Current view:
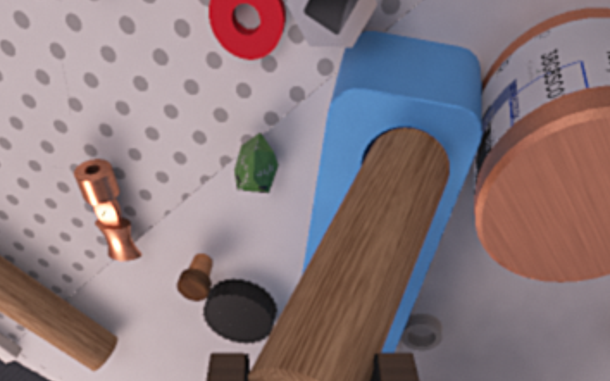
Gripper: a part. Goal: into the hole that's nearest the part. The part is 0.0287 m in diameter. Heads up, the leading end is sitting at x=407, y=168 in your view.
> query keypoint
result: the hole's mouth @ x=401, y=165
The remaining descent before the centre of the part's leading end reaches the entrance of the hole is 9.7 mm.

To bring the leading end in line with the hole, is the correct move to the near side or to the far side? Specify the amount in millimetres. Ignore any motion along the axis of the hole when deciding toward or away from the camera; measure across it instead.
far side, 5.2 mm
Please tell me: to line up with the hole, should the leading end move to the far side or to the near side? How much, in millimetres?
far side, 5.2 mm
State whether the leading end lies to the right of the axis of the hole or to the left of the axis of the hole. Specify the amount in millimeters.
right, 2.1 mm
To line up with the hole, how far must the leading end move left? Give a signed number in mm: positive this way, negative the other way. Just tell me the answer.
+2.1
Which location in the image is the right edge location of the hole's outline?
x=443, y=167
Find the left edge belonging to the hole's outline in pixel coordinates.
x=361, y=163
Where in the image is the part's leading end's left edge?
x=367, y=162
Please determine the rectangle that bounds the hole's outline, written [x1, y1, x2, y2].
[361, 126, 443, 199]
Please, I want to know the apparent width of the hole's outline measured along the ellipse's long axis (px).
83 px
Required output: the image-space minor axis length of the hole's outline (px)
73 px
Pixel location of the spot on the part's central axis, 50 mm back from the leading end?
x=363, y=262
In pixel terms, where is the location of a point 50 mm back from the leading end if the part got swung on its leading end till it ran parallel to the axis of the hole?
x=397, y=269
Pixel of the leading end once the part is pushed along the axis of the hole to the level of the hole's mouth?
x=409, y=152
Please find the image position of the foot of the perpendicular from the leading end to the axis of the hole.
x=399, y=181
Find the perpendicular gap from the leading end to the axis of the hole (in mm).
5.6 mm
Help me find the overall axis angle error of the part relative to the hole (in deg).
11°
